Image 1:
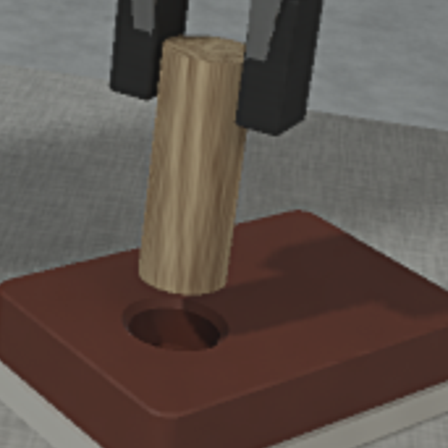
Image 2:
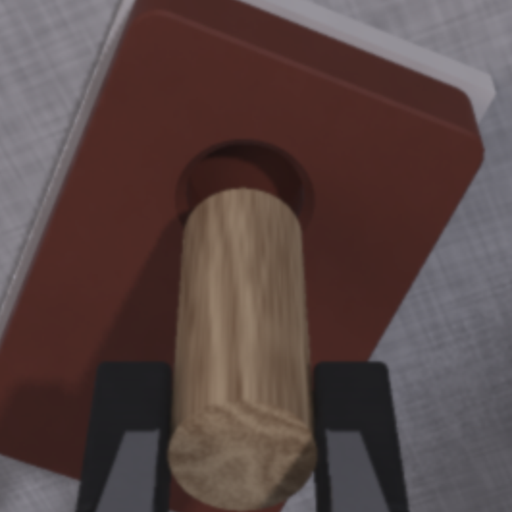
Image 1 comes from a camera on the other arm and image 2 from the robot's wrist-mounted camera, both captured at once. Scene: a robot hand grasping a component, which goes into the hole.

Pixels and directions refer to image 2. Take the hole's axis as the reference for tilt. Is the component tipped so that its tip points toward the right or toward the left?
Its tip points toward the left.
